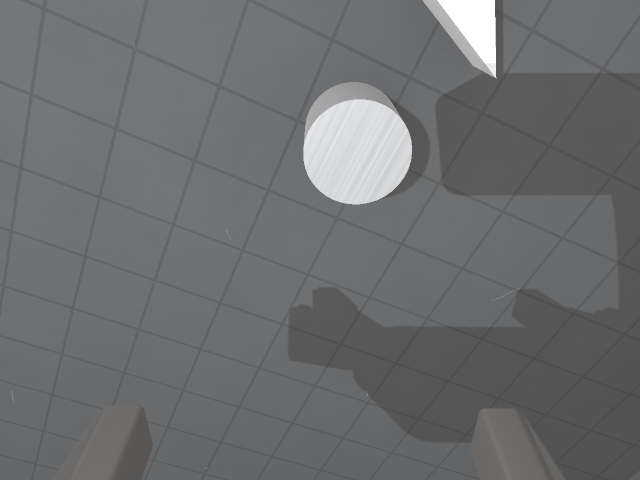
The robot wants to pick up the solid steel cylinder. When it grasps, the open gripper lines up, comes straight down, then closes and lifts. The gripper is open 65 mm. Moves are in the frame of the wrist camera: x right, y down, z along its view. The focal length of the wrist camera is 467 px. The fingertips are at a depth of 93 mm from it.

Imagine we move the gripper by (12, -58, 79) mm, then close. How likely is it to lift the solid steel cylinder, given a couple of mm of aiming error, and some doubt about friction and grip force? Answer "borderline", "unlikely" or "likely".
unlikely

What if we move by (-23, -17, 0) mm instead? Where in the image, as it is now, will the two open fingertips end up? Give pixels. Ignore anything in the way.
(36, 343) and (361, 346)

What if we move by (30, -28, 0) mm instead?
(301, 285) and (624, 289)

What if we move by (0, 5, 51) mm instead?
(209, 376) and (419, 378)
